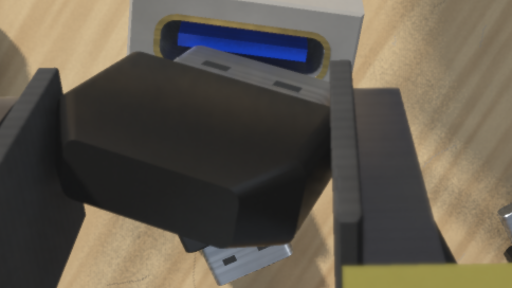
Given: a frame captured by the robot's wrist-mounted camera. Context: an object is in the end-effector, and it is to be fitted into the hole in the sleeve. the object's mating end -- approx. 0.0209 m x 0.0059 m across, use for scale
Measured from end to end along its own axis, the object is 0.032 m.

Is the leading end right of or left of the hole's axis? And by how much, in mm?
right, 2.9 mm

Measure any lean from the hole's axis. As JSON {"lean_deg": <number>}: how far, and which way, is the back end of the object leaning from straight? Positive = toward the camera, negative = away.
{"lean_deg": 7}

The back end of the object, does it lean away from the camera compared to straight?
No

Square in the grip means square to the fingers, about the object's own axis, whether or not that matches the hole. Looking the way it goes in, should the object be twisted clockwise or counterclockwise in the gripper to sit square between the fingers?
It should be twisted counterclockwise in the gripper.

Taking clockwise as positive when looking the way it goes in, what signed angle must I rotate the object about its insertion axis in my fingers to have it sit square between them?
-13°

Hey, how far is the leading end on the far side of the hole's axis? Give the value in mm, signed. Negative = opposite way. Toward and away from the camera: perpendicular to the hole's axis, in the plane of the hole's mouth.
2.7

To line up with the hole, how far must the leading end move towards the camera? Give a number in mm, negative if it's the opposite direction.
2.7

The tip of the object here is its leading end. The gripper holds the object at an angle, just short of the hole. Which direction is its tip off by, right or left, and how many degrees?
Right, 18 degrees

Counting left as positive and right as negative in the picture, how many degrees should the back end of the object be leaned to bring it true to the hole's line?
-18°

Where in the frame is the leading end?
(262, 84)

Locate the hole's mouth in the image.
(242, 50)

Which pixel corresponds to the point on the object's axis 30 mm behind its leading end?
(158, 182)

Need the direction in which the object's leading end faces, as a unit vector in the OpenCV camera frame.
[0.28, -0.33, 0.90]

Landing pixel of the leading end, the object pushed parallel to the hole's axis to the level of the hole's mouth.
(263, 70)

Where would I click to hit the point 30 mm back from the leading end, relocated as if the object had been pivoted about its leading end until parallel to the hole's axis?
(253, 232)

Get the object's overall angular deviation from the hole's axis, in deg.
20 degrees
